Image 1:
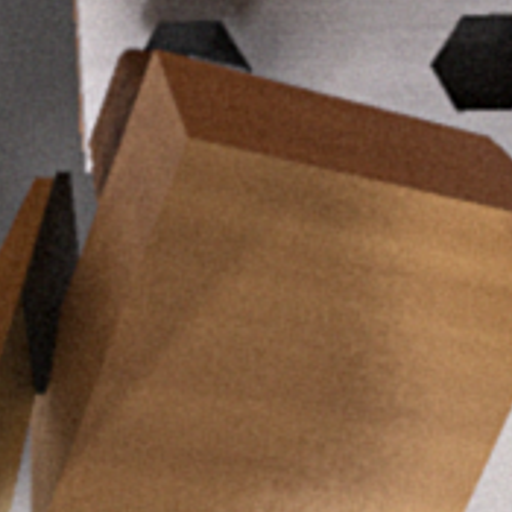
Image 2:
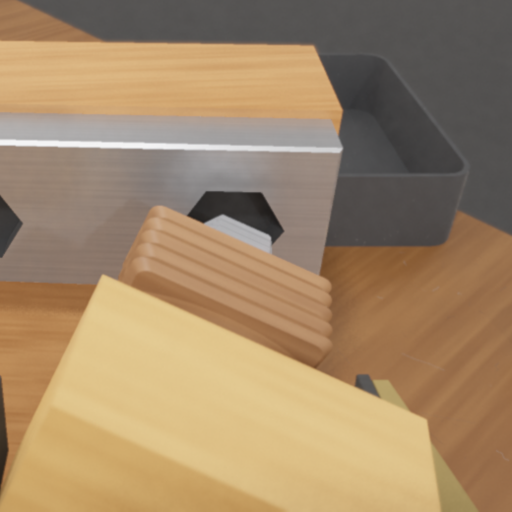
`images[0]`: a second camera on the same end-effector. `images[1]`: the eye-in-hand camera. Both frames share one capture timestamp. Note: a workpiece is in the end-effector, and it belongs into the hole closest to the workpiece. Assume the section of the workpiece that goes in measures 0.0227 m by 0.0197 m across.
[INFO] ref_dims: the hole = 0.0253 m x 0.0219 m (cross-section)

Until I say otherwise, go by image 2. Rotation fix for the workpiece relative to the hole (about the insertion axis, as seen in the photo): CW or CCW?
CCW
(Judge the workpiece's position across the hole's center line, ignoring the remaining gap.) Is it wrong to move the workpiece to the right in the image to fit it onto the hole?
No
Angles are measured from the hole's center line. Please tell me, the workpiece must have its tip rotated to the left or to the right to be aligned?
To the left.
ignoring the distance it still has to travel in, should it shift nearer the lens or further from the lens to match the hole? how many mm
further from the lens, 2.2 mm
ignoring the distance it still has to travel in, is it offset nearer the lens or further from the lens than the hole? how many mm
nearer the lens, 2.2 mm
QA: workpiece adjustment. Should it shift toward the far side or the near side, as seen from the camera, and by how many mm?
Far side, 2.2 mm
